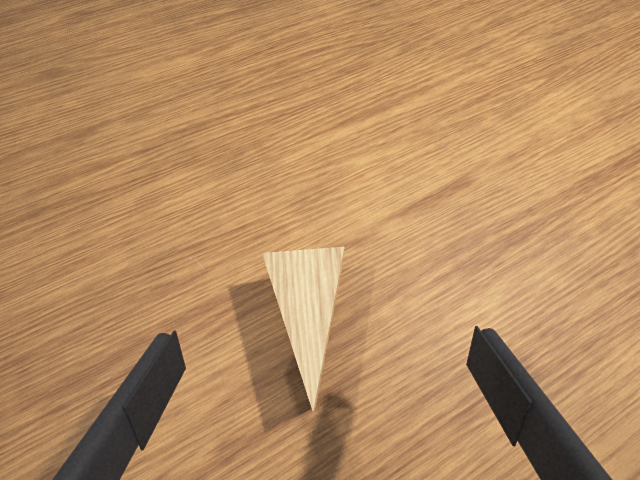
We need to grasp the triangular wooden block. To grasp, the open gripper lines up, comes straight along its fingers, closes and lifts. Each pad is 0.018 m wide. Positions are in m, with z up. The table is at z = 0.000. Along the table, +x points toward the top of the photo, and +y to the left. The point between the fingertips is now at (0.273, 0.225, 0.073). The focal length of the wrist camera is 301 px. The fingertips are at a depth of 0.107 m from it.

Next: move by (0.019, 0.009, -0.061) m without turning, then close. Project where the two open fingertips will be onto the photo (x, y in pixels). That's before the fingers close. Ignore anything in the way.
(218, 326) and (400, 323)

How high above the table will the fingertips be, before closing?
0.013 m

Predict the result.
It's held firmly, and lifts cleanly.
